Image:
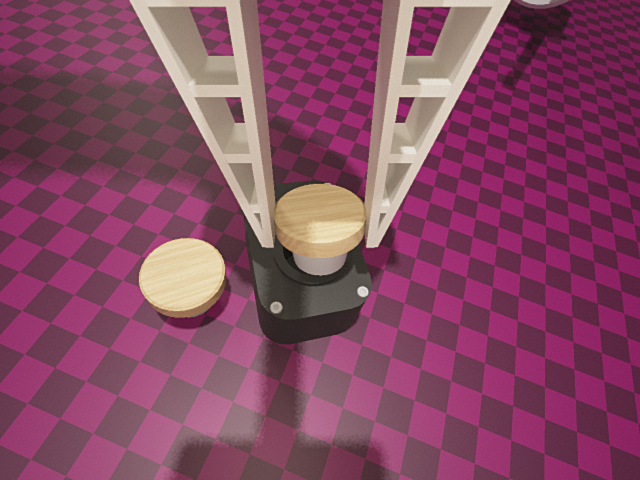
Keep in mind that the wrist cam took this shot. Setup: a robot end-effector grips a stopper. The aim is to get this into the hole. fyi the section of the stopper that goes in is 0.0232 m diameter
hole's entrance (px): [311, 249]
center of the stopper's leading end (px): [320, 255]
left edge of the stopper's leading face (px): [294, 252]
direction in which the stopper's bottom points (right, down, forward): [0.00, 0.73, 0.69]
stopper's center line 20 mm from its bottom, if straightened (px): [327, 226]
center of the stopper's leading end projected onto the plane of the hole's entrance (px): [319, 259]
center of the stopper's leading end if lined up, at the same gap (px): [312, 245]
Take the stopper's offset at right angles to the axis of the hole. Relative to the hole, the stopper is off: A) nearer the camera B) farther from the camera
A
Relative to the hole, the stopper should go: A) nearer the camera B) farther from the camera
B
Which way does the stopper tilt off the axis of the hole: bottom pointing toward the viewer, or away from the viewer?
toward
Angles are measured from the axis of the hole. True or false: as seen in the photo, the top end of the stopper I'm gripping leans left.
True
